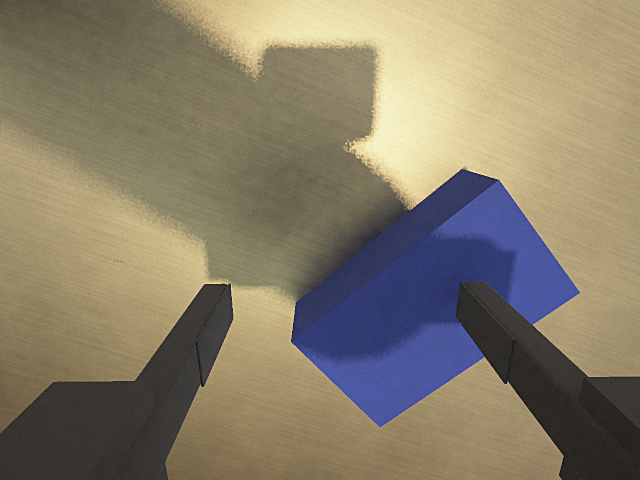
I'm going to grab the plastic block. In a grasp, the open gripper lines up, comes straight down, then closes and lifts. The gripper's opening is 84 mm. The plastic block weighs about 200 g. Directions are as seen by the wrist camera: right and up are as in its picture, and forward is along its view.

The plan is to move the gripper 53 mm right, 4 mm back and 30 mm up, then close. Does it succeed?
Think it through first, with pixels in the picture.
Open fingertips: [375, 220] and [607, 218]
Their height above the table: 43 mm
Way in: clear.
Between the pads: nothing. They close 7 mm short of it.
Answer: No.

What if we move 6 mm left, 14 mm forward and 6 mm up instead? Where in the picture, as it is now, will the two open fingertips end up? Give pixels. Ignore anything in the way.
[224, 280] and [429, 278]

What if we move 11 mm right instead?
[260, 301] and [486, 299]

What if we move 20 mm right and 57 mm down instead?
[285, 455] and [510, 453]

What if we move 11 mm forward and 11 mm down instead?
[238, 324] and [447, 323]

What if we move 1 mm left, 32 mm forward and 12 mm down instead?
[246, 314] and [428, 313]

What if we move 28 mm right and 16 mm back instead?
[304, 309] and [559, 307]
